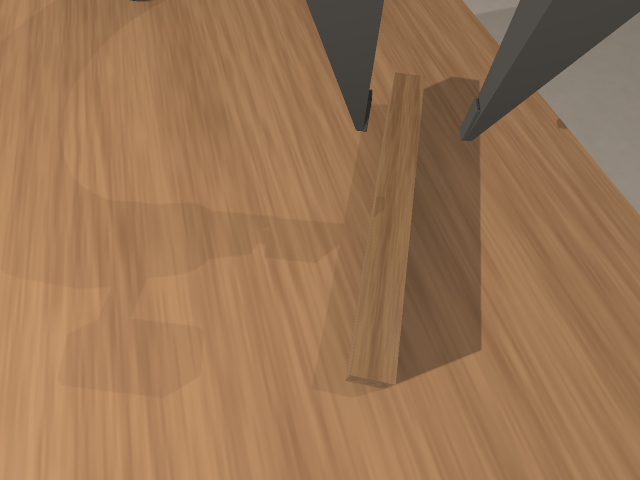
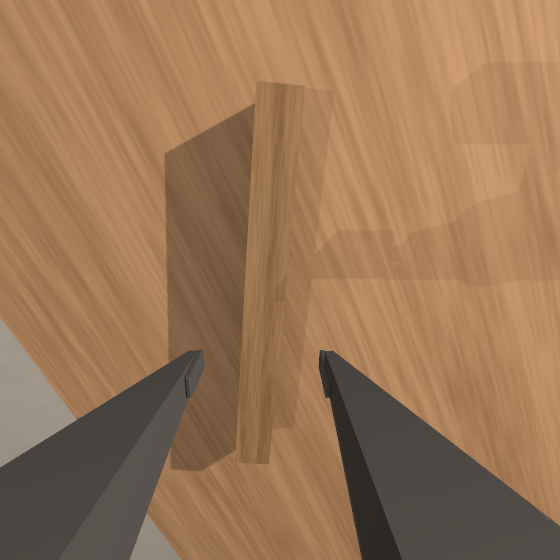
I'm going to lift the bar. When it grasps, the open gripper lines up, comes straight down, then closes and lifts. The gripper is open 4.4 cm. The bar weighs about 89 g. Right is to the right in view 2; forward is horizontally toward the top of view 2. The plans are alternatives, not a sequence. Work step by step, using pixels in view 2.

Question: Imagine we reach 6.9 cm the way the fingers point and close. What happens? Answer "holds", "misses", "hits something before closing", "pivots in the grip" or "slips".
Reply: Open fingertips: (231, 297) and (304, 297)
Their height above the table: 1.5 cm
Way in: clear.
The fingers overlap it by 1.6 cm from their tips.
Width at the pads: 2.2 cm
Once gripped, the pads press on it head-on.
Weight: about 89 g
Center of mass: (265, 298), 0.1 cm horizontally from the middle of where it's gripped
The pads can hold that.
Answer: holds

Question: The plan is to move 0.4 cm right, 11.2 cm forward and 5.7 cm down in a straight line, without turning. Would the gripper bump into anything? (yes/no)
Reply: Path of the gripper's tip: (261, 358) to (272, 77)
Height above the table: 8.4 cm to 2.7 cm
Nothing is in the way.
Answer: no

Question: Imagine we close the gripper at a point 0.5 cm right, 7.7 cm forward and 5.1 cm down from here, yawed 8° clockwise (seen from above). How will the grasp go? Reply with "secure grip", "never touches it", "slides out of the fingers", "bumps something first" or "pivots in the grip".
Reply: Open fingertips: (229, 149) and (321, 164)
Their height above the table: 3.3 cm
Way in: clear.
Between the pads: nothing. They close 0.2 cm short of it.
Answer: never touches it

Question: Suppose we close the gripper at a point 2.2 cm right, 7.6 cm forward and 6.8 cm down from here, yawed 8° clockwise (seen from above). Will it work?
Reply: Open fingertips: (266, 156) and (348, 169)
Their height above the table: 1.6 cm
Way in: a finger hits the bar at (263, 160).
Answer: No.

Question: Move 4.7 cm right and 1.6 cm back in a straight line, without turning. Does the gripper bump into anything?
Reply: Path of the gripper's tip: (261, 358) to (381, 393)
Height above the table: 8.4 cm to 8.4 cm
Nothing is in the way.
Answer: No.

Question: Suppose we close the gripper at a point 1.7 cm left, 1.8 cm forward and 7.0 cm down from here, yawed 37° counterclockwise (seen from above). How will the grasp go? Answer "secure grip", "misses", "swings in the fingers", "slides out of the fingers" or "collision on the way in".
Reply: Open fingertips: (211, 289) and (269, 245)
Their height above the table: 1.4 cm
Way in: a finger hits the bar at (264, 245).
Answer: collision on the way in
